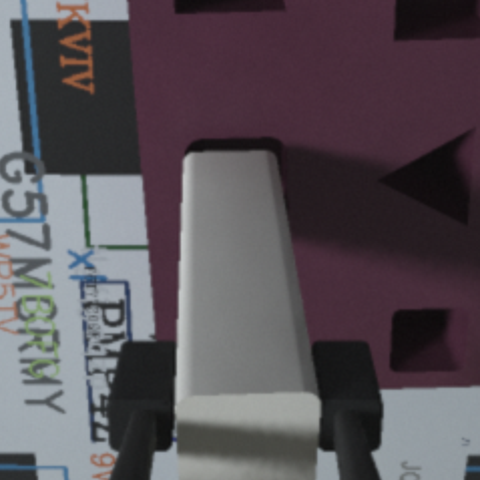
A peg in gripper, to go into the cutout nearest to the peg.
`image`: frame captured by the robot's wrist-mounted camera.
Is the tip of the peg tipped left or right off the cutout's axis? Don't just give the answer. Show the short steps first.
Tip at (230, 191)
50 mm back along its center line: (240, 343)
If it were straight, that would be at (228, 321)
The difference has a component of 12.8 px right
At about 5.88 px/mm, that's 12.8 / 5.88 = 2.2 mm
Its rear end leans asin(2.2 / 50) = 3° that way, so its tip points left
=> left

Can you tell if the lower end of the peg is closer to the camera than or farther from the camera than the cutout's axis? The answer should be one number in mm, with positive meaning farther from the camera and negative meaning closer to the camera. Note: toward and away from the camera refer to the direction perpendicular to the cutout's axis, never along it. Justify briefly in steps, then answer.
Tip at (230, 191), cutout at (237, 184)
Gap along the axis ≈ 5.8 mm
Pushed straight in, it lands at (230, 180)
Its miss has a component of 3.7 px closer to the camera
Scale that way ≈ 3.87 px/mm
Offset = 3.7 / 3.87 = 1.0 mm
=> -1.0

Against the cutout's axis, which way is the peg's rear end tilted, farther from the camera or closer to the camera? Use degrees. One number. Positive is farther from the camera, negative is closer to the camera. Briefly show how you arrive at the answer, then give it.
Tip at (230, 191)
50 mm back along its center line: (240, 343)
If it were straight, that would be at (228, 321)
The difference has a component of 22.7 px farther from the camera
At about 4.91 px/mm, that's 22.7 / 4.91 = 4.6 mm
Its rear end leans asin(4.6 / 50) = 5° that way, so its tip points closer to the camera
=> 5

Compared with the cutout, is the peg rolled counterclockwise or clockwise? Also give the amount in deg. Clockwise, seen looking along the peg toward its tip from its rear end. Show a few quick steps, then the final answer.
Across its tip, its midline runs from (184, 192) to (276, 190)
Matched to the cutout, that would run from (184, 194) to (276, 189)
So it's rolled about 2° clockwise
=> 2° clockwise
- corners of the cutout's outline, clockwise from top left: (183, 139), (287, 136), (288, 227), (189, 230)
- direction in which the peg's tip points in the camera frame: [-0.05, -0.46, 0.89]
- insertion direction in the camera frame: [-0.01, -0.37, 0.93]
